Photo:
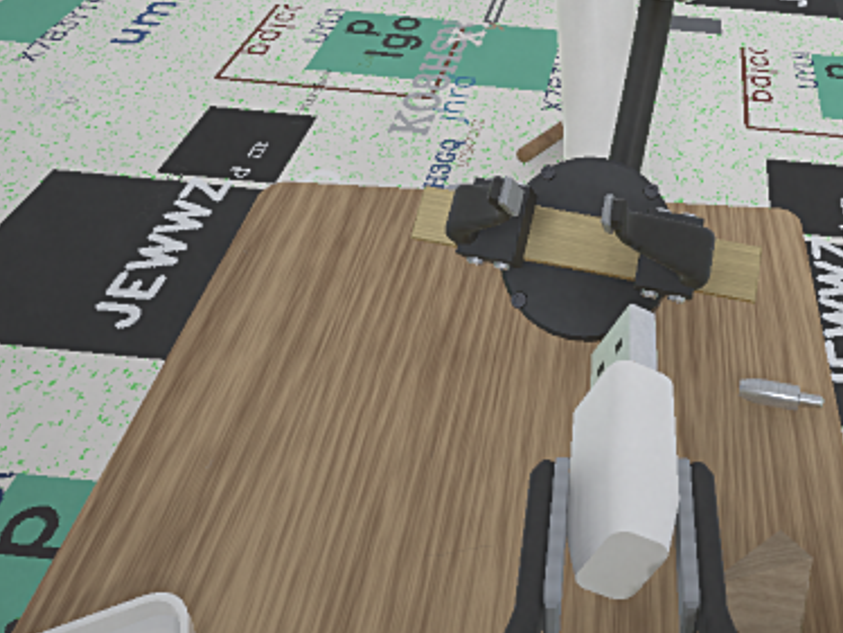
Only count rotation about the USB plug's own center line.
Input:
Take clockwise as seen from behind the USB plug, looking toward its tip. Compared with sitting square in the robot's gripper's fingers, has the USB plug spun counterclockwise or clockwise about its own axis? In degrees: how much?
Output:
Clockwise, 28.3°
